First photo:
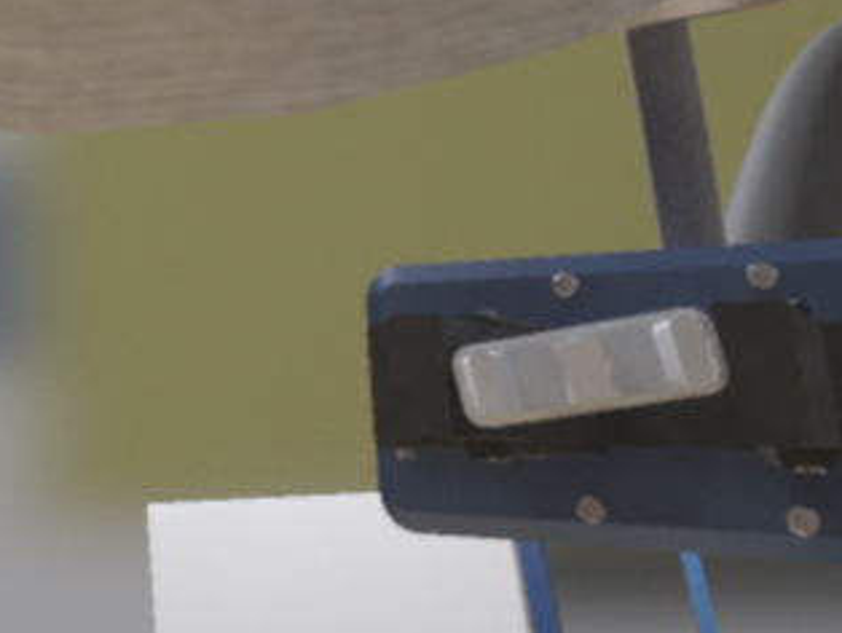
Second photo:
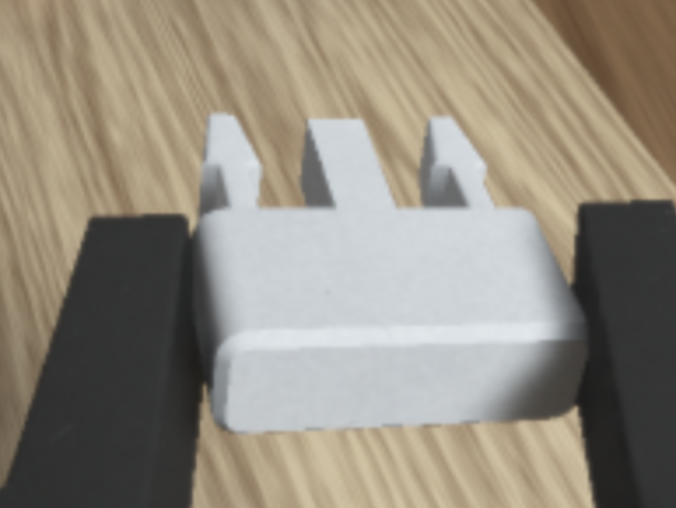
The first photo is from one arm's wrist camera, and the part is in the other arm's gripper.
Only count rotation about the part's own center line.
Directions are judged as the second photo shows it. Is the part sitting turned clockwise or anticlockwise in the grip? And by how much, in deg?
9° clockwise

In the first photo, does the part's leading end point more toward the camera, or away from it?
Toward

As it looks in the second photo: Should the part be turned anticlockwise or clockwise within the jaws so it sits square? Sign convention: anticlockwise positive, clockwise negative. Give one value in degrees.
9

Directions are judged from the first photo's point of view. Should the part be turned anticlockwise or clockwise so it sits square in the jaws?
Clockwise
